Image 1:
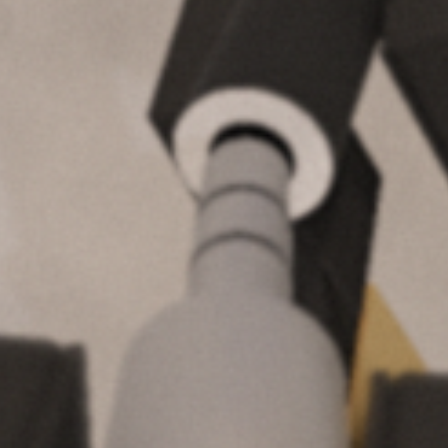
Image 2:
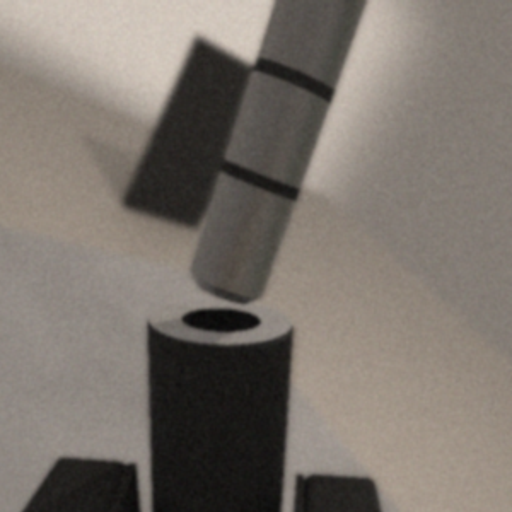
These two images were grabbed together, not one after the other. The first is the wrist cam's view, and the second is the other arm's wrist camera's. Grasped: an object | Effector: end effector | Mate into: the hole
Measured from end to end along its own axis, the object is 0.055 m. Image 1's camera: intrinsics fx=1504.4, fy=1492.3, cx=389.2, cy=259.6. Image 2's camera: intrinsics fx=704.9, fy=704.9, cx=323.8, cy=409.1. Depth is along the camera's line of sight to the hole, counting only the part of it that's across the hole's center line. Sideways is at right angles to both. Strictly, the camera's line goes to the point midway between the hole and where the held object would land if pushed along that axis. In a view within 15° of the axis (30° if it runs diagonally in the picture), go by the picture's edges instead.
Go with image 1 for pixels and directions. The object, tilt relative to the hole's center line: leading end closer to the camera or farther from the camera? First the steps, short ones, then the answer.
If it were straight, the object would be seen about 38° from end-on
It's seen about 23° from end-on
Its rear end leans 38 - 23 = 15° closer to the camera, so its leading end points farther from the camera
Answer: farther
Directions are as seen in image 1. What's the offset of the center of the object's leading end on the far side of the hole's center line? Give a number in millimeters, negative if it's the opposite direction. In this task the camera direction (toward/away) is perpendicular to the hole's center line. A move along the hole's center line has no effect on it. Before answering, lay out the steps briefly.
Image 1: leading end at [246, 175], hole at [252, 158]
Image 2: leading end at [222, 293], hole at [221, 320]
Let g be the gap along the axis, d the offset away from image 1's camera, and s the offset to the right in image 1
s ≈ 0.1 mm
In image 1 it looks 1.3 mm out along the axis: 0.6 g + 0.8 d = 1.3
In image 2 it looks 2.1 mm out along the axis: 0.95 g - 0.19 d - 0.24 s = 2.1
Solving: g = 2.2 mm, d = 0.0 mm
Answer: 0.0
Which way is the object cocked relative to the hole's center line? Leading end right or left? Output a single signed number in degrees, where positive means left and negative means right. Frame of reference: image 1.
7
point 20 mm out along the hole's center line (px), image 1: [178, 334]
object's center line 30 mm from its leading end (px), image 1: [232, 389]
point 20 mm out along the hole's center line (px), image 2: [226, 52]
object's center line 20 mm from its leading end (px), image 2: [308, 40]
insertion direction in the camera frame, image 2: [-0.08, 0.90, 0.42]
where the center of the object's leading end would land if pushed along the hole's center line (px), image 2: [222, 320]
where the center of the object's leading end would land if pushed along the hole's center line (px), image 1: [253, 158]
